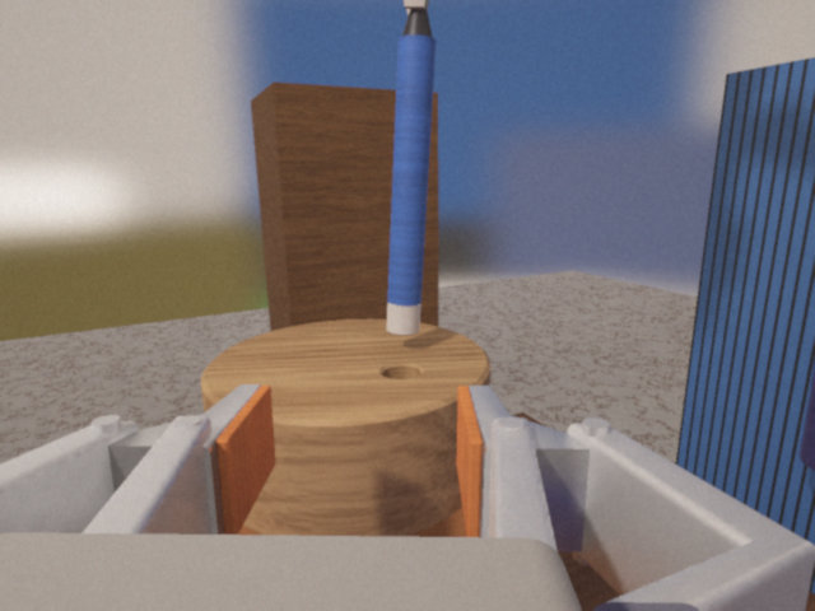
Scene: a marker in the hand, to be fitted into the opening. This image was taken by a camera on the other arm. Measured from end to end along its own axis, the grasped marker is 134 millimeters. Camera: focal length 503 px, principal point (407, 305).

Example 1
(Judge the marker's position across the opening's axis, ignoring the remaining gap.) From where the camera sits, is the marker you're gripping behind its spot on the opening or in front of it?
Behind
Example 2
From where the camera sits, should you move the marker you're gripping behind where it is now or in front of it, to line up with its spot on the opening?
In front
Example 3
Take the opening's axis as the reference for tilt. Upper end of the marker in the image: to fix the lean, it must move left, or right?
left
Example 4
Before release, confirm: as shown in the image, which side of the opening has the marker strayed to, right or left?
Right
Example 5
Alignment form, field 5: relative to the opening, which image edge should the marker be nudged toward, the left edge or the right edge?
Left edge
